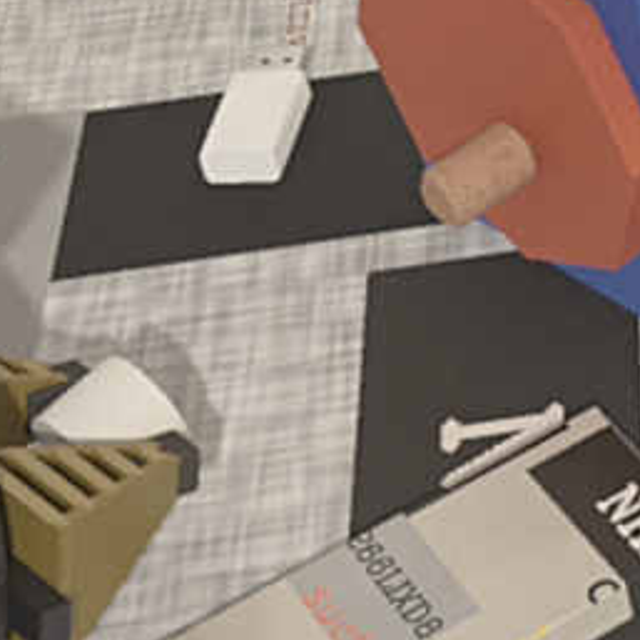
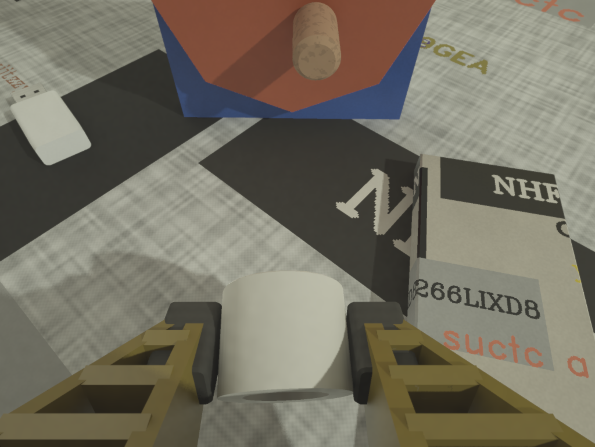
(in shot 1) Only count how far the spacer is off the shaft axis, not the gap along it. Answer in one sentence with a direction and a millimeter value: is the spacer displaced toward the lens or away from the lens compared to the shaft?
It is displaced 10.7 mm away from the lens.
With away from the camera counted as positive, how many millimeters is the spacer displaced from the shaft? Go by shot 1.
10.7 mm
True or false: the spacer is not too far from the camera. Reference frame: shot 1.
False
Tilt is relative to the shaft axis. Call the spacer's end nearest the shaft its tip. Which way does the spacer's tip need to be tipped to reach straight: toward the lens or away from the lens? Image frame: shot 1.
Away from the lens, by 2°.
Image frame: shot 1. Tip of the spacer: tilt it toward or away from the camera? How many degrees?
Away, 2°
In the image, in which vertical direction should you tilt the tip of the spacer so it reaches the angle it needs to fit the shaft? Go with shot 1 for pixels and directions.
Down
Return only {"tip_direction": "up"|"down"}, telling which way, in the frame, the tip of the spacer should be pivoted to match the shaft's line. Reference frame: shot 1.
{"tip_direction": "down"}
